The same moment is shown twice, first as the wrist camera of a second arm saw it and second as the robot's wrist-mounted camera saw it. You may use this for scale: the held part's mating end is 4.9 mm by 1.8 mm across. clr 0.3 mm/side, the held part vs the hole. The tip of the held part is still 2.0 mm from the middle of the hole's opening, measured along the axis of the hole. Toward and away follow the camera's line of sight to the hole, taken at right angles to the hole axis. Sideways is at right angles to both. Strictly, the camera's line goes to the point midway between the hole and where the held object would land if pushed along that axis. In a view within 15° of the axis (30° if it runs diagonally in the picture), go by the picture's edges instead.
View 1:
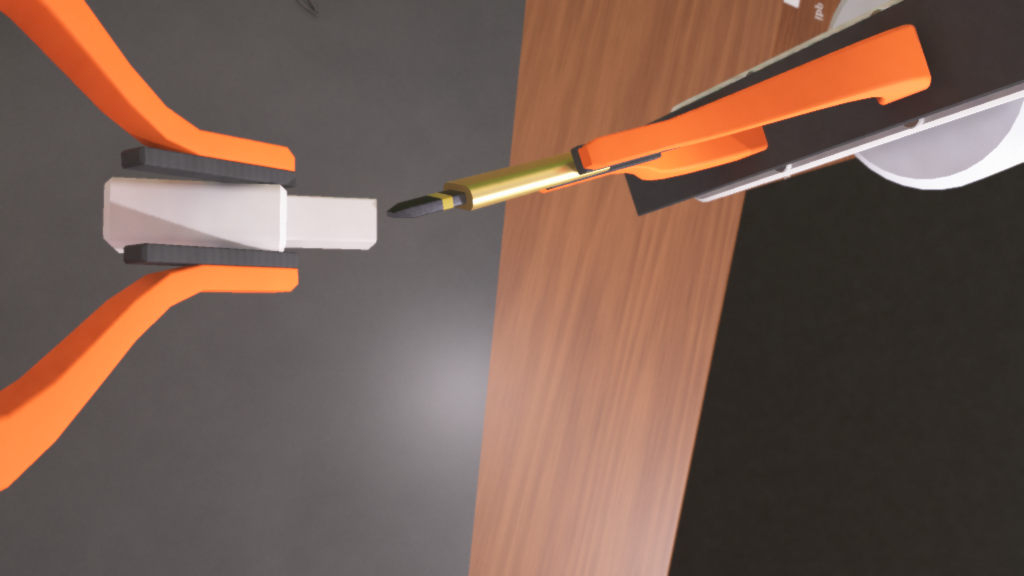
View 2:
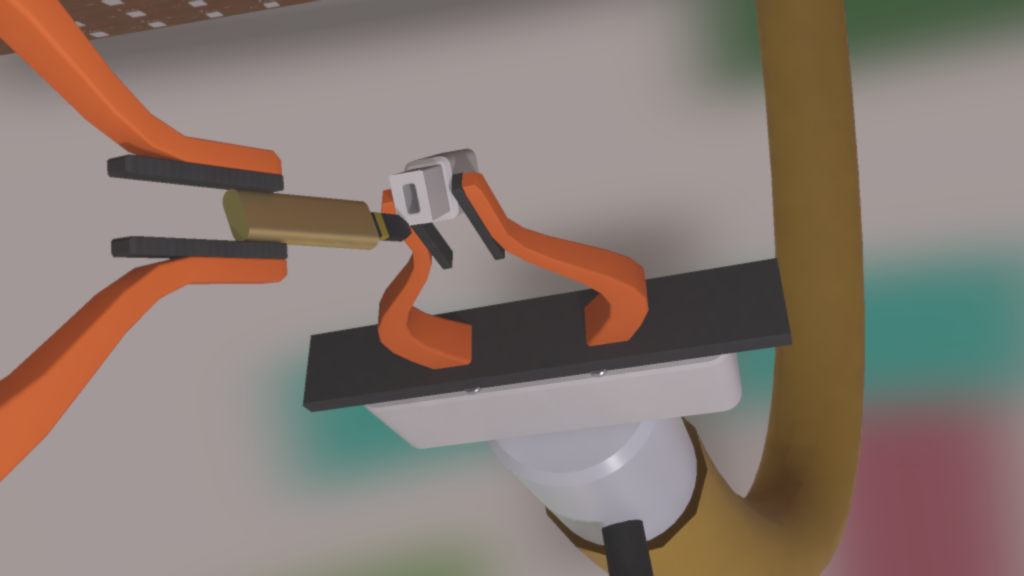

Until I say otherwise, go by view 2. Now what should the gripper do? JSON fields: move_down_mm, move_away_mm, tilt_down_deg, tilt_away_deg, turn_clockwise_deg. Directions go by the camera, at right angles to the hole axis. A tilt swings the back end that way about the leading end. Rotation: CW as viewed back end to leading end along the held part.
{"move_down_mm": -4.8, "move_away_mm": -2.2, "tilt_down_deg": 18, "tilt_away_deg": -15, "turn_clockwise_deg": 19}

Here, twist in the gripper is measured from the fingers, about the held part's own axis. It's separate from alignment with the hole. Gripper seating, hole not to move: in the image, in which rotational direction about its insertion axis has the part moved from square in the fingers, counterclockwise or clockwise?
Counterclockwise

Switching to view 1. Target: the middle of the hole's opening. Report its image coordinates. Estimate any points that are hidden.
[372, 224]

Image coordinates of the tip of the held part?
[390, 214]

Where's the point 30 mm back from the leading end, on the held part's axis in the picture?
[546, 172]

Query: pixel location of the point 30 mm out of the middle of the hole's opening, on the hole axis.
[553, 231]

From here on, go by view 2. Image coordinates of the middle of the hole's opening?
[410, 198]

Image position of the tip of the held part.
[408, 228]

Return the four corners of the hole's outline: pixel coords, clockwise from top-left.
[401, 185], [414, 182], [420, 212], [407, 214]

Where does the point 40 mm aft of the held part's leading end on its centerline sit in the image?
[240, 215]

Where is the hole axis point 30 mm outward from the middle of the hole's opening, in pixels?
[353, 222]

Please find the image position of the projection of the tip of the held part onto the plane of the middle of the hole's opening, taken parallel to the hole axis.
[411, 227]

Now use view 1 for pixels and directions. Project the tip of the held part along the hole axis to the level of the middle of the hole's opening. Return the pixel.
[376, 214]

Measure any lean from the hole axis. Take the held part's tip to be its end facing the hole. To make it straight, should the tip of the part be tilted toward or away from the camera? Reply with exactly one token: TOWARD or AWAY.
AWAY

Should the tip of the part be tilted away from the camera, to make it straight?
Yes

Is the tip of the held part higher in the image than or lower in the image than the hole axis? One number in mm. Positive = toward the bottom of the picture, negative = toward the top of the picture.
-1.7

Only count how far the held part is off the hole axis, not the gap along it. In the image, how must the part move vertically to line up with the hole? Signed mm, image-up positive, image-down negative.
-1.7 mm
